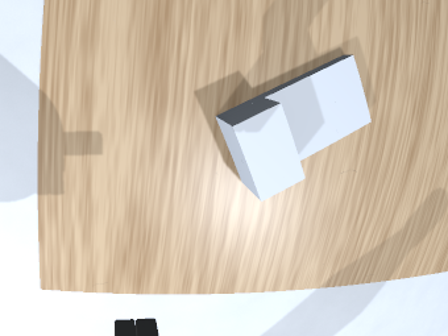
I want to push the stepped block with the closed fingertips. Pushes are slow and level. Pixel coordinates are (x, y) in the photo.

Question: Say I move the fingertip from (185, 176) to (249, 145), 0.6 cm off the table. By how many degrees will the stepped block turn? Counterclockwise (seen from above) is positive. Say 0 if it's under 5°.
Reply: 0

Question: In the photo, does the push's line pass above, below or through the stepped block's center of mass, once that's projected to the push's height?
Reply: Through it
